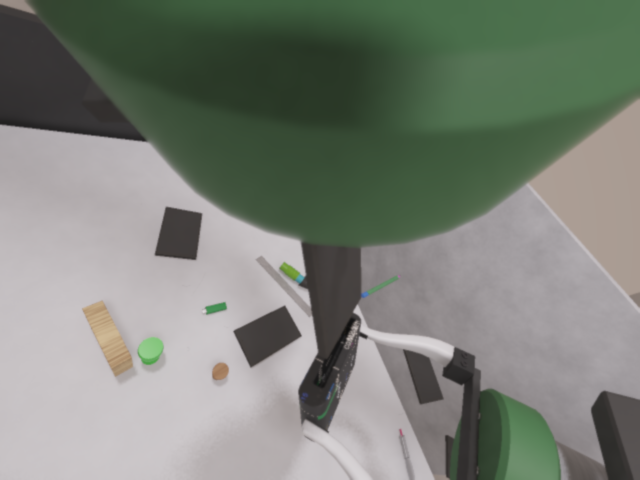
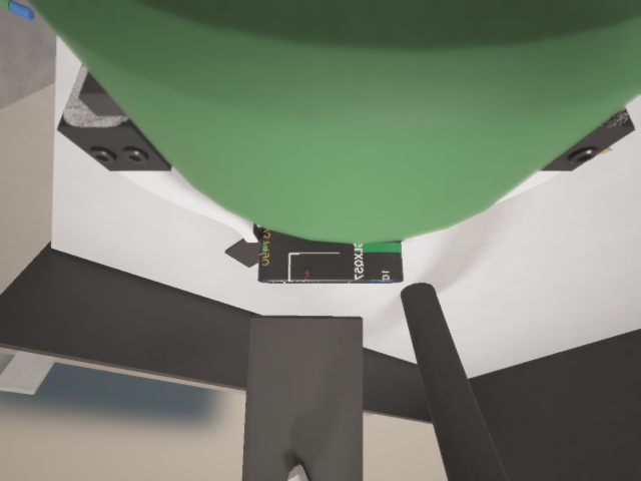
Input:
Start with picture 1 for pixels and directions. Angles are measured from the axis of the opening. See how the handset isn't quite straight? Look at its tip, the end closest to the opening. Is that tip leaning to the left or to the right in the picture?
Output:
Right
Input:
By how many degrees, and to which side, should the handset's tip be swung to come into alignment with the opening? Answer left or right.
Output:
6 degrees, left
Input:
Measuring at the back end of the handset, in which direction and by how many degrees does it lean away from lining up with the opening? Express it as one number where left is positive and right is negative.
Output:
+6°
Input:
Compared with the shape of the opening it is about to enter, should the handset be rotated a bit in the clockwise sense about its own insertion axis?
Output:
No
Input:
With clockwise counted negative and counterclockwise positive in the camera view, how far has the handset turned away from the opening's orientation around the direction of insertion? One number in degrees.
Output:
-2°
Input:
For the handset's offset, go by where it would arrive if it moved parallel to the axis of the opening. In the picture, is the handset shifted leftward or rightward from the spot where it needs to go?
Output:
It's shifted rightward.
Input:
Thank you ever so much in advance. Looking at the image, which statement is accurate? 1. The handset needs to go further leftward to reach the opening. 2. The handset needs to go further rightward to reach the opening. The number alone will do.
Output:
1
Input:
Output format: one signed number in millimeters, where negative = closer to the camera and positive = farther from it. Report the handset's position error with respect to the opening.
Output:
8.5
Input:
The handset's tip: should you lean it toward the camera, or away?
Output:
away
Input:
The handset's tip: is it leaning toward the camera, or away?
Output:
toward
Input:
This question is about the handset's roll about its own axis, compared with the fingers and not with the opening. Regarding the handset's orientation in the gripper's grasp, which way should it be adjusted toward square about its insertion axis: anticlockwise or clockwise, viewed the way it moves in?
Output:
Anticlockwise
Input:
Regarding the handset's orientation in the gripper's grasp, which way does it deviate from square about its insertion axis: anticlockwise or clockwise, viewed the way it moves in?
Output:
Clockwise
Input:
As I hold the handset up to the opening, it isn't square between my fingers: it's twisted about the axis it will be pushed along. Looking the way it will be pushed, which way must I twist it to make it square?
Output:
Counterclockwise
